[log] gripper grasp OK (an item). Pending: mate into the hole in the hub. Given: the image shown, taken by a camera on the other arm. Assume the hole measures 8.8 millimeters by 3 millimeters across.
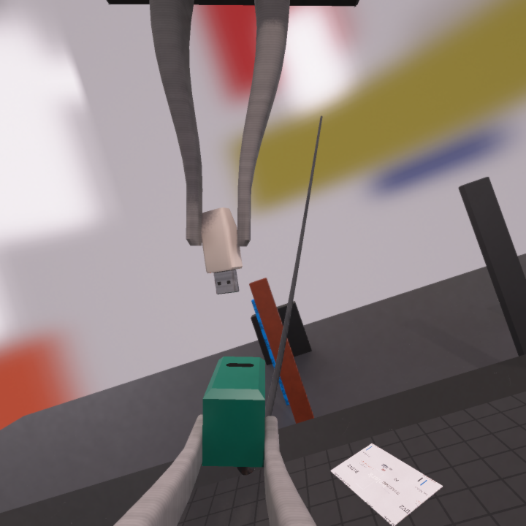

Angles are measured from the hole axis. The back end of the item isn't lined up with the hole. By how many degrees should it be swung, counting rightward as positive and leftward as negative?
+9°

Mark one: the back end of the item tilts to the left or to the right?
left

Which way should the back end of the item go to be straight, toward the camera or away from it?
Toward the camera, by 5°.

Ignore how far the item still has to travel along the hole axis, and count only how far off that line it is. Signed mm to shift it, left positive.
-4.1 mm

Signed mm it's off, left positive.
4.1 mm

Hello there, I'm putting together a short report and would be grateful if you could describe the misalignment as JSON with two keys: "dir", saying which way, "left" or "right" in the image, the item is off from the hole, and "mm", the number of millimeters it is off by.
{"dir": "left", "mm": 4.1}
